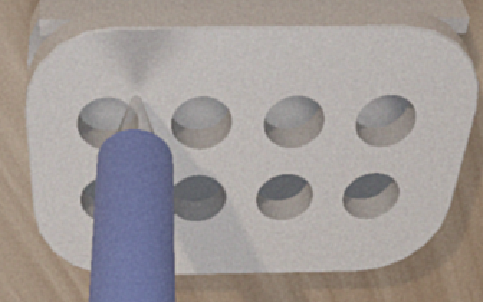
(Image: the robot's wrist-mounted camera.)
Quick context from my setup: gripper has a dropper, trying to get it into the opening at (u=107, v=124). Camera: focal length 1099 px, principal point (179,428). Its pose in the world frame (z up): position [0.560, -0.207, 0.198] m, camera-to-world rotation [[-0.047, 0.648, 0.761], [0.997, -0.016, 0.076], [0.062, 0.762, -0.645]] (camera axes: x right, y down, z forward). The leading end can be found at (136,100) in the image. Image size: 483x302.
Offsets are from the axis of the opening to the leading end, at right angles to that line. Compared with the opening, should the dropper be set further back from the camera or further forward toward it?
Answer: Further back
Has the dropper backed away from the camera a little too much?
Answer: No
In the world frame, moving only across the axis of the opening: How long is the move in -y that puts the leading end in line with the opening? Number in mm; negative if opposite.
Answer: 5.1
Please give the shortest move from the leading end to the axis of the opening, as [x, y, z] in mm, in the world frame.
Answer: [6.9, -5.1, 0.0]
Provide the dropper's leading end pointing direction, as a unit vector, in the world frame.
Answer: [0.00, 0.05, -1.00]
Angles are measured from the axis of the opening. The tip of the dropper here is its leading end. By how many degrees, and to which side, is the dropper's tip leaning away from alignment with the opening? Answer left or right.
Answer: 3 degrees, right
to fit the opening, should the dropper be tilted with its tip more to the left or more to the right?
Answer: left
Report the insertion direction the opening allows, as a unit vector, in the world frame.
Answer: [0.00, 0.00, -1.00]
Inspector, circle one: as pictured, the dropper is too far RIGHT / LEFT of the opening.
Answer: Right
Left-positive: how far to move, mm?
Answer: 5.4 mm
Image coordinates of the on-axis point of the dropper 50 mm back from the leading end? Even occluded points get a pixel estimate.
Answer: (132,290)
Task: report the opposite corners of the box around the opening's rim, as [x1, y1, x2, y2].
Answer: [76, 97, 138, 150]
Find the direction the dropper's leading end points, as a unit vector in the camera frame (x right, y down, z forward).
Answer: [-0.01, -0.76, 0.65]
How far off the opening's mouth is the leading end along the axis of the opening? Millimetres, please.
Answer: 2.7 mm
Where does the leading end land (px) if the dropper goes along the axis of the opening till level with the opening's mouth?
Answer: (136,91)
